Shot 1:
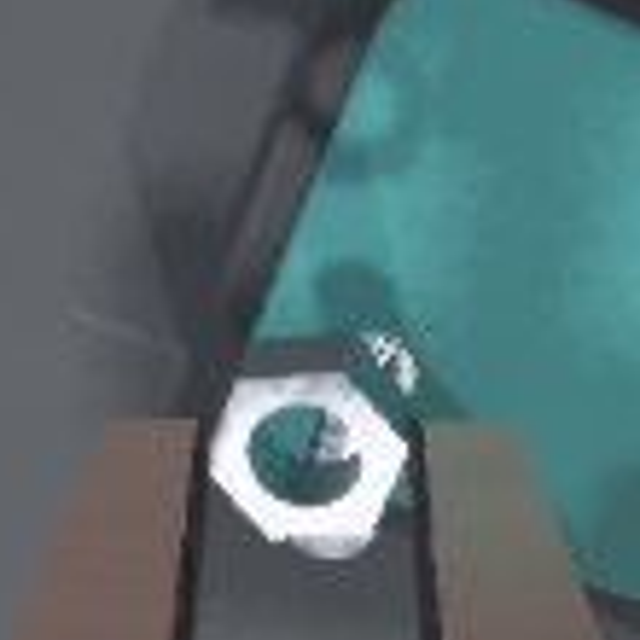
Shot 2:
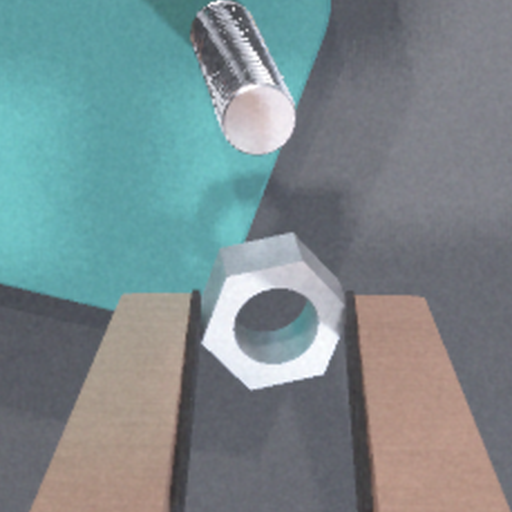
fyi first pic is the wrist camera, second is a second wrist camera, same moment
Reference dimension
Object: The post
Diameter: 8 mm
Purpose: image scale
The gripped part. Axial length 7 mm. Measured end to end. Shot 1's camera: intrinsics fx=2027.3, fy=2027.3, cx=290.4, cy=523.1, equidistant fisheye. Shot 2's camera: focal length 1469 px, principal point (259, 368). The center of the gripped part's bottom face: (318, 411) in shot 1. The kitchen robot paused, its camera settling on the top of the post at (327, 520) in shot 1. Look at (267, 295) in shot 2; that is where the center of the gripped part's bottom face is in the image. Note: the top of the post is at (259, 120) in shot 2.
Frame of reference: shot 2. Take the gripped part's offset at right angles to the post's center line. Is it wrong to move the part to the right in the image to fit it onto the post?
No
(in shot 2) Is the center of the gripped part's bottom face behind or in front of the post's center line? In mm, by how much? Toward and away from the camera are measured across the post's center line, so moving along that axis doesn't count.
Behind, 13.9 mm
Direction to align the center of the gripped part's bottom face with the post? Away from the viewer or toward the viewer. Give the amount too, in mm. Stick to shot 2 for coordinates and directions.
Toward, 13.9 mm
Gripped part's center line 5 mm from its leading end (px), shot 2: (273, 318)
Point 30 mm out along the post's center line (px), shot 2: (314, 254)
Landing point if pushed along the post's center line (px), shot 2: (252, 252)
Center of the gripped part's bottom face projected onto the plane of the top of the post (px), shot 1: (338, 355)
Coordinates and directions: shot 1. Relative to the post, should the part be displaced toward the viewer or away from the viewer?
Away from the viewer
